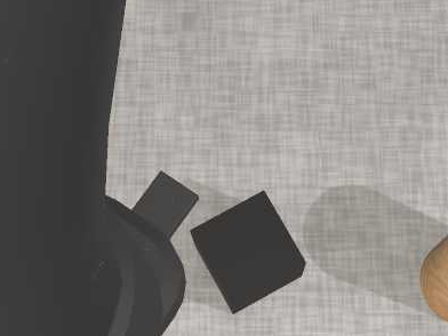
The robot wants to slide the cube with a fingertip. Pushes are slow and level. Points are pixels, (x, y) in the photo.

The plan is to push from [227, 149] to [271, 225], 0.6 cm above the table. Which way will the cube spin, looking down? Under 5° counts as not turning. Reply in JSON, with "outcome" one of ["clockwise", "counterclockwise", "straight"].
{"outcome": "clockwise"}

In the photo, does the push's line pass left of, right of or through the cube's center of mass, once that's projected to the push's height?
Right of it

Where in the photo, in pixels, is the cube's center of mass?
[248, 254]

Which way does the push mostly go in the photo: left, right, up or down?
down
